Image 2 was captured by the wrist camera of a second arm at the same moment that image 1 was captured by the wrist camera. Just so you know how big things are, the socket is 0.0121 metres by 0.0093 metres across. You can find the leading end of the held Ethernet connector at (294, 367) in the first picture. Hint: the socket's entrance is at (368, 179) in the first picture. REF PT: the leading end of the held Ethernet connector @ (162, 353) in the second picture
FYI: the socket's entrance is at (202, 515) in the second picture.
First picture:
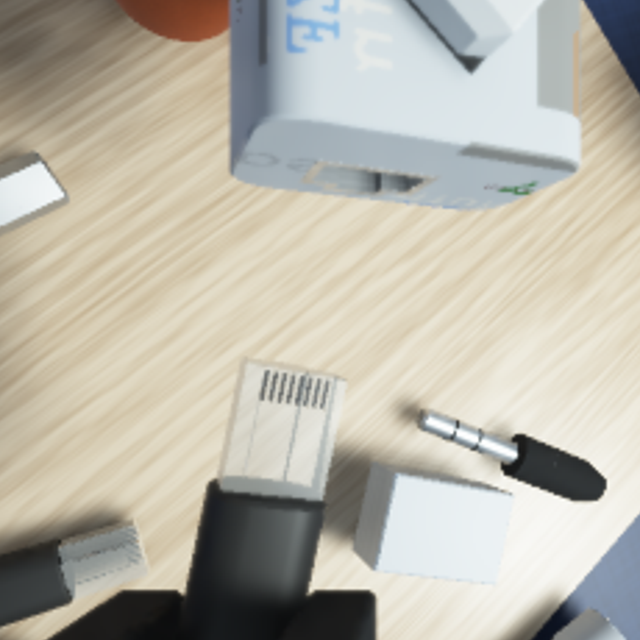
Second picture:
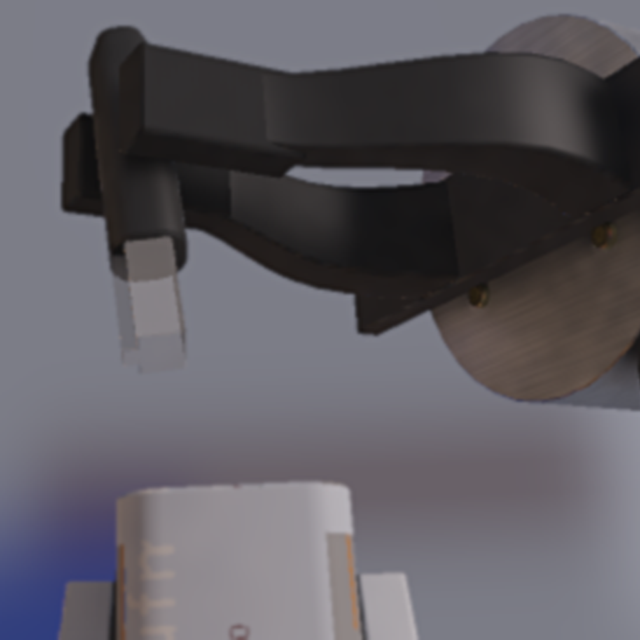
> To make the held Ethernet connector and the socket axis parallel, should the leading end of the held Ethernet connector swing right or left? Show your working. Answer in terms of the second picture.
Leading end at (162, 353)
50 mm back along its center line: (123, 71)
If it were straight, that would be at (156, 37)
The difference has a component of 34.8 px left
At about 6.29 px/mm, that's 34.8 / 6.29 = 5.5 mm
Its rear end leans asin(5.5 / 50) = 6° that way, so its leading end points right
Answer: left
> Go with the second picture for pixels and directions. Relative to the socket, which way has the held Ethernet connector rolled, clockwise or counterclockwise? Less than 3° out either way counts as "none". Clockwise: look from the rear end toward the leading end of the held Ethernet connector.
none
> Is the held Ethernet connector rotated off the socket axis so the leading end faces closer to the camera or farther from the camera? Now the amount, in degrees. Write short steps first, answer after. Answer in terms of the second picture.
Leading end at (162, 353)
50 mm back along its center line: (123, 71)
If it were straight, that would be at (156, 37)
The difference has a component of 27.5 px farther from the camera
At about 3.05 px/mm, that's 27.5 / 3.05 = 9.0 mm
Its rear end leans asin(9.0 / 50) = 10° that way, so its leading end points closer to the camera
Answer: closer, 10°
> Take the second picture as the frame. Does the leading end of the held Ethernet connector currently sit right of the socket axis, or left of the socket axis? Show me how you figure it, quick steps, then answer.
Leading end at (162, 353), socket at (202, 515)
Gap along the axis ≈ 22.2 mm
Pushed straight in, it lands at (165, 525)
Its miss has a component of 37.5 px left
Scale that way ≈ 7.97 px/mm
Offset = 37.5 / 7.97 = 4.7 mm
Answer: left
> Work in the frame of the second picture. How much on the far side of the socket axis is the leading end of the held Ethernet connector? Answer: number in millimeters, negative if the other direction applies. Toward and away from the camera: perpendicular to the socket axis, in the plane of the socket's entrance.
7.8
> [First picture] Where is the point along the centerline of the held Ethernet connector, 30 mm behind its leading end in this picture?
(243, 610)
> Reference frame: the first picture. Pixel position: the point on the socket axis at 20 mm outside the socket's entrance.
(368, 348)
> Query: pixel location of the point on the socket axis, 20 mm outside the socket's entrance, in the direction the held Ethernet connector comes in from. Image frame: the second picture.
(197, 353)
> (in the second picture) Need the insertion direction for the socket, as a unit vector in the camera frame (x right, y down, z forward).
[0.05, 0.88, -0.47]
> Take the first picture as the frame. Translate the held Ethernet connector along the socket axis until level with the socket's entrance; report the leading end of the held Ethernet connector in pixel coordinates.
(294, 181)
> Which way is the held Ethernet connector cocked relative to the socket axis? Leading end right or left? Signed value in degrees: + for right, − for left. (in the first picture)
12
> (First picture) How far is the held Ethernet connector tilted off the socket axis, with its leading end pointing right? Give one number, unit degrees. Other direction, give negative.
12
